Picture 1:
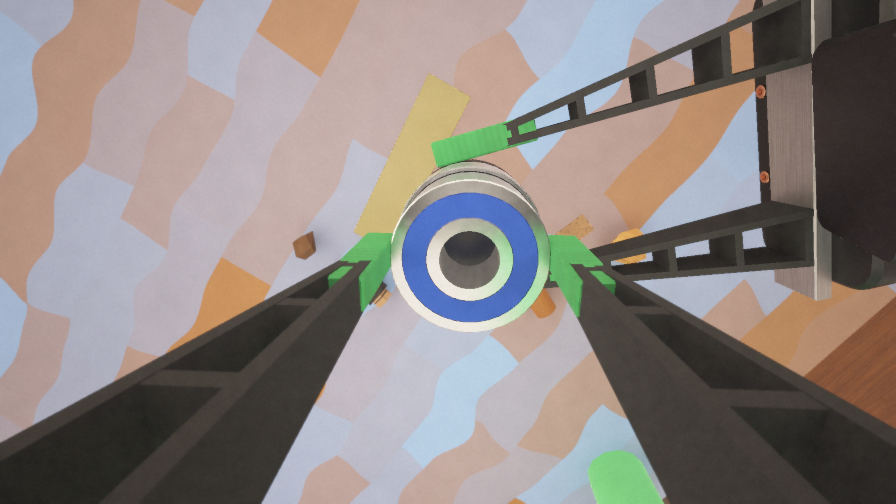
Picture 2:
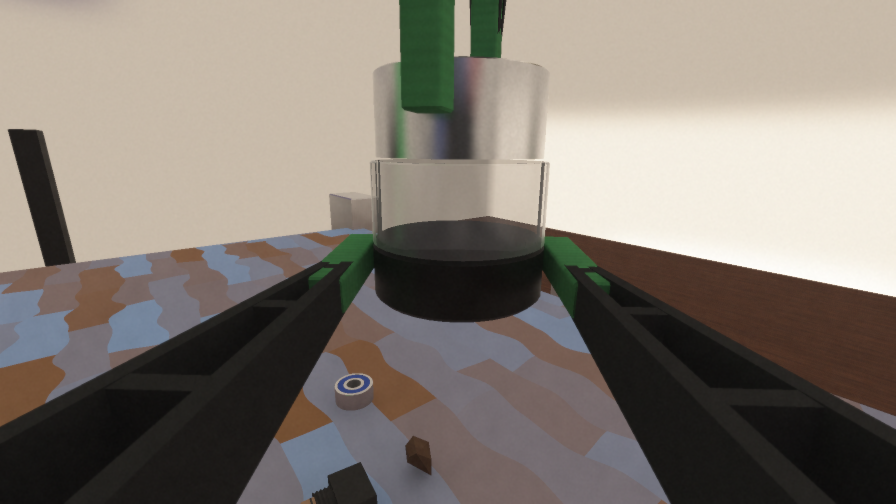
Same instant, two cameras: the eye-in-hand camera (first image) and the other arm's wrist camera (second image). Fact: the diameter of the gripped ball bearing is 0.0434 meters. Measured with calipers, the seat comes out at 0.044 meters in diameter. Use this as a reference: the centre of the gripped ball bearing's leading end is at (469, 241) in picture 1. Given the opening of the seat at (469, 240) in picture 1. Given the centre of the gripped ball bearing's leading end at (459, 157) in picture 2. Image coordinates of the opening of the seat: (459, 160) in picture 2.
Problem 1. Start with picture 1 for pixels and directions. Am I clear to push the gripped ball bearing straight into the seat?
Yes. It's lined up and straight, so slide it straight in.
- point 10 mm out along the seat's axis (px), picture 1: (469, 249)
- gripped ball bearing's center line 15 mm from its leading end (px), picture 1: (469, 255)
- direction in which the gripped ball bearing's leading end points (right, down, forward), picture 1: [0.05, -0.29, 0.96]
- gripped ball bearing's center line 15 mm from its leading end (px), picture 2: (460, 96)
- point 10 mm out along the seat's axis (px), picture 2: (460, 120)
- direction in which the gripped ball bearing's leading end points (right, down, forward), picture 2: [-0.01, 0.97, 0.26]
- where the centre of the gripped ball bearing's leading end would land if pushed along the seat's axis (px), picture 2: (459, 160)
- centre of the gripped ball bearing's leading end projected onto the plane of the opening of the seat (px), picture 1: (469, 240)
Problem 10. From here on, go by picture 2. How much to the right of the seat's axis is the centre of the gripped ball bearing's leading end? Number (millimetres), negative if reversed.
0.0
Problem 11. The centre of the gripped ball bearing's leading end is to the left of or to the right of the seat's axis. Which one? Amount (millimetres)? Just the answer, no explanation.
0.0 mm
